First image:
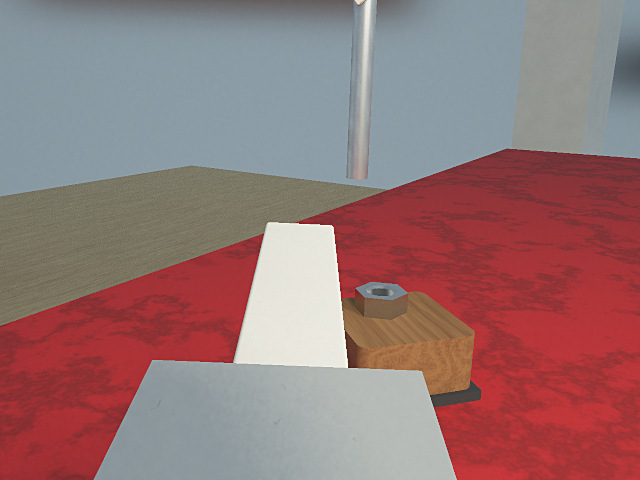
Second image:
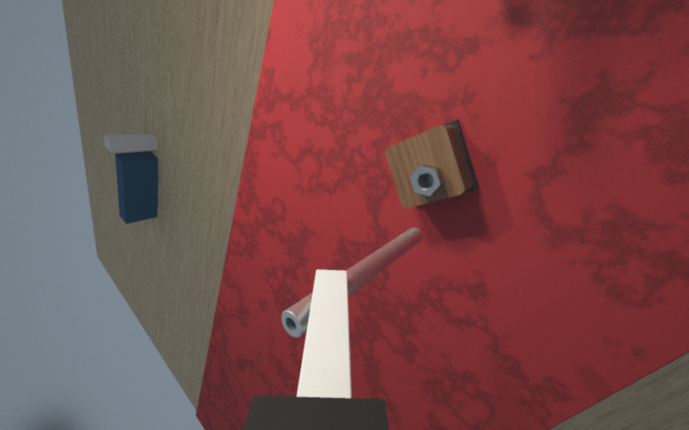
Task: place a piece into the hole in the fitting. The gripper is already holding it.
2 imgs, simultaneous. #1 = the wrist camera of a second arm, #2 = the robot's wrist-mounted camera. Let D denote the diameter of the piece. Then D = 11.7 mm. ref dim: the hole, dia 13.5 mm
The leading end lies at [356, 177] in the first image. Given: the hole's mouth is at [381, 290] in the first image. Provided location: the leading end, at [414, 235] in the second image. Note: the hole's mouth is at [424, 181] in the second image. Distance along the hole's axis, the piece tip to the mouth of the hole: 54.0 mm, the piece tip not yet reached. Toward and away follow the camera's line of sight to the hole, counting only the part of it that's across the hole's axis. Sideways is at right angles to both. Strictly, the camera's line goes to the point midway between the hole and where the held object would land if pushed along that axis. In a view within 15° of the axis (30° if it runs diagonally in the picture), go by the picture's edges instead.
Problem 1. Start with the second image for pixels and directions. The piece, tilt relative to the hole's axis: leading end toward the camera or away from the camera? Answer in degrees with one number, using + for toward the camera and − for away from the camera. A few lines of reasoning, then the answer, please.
Leading end at [414, 235]
50 mm back along its center line: [379, 260]
If it were straight, that would be at [380, 261]
The difference has a component of 0.6 px away from the camera
At about 1.35 px/mm, that's 0.6 / 1.35 = 0.4 mm
Its tail end leans asin(0.4 / 50) = 0° that way
Final answer: 0
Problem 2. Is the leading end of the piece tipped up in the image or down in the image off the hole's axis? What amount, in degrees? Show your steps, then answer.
Leading end at [414, 235]
50 mm back along its center line: [379, 260]
If it were straight, that would be at [380, 261]
The difference has a component of 0.7 px up in the image
At about 1.73 px/mm, that's 0.7 / 1.73 = 0.4 mm
Its tail end leans asin(0.4 / 50) = 0° that way
Final answer: 0 deg
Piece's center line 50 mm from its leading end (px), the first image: [361, 83]
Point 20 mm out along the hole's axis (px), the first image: [383, 254]
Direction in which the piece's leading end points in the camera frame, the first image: [-0.03, 0.96, 0.27]
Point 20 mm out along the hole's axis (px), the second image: [415, 184]
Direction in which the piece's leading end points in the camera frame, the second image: [0.60, -0.24, 0.76]
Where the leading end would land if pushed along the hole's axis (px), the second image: [439, 216]
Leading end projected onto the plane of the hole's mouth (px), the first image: [353, 271]
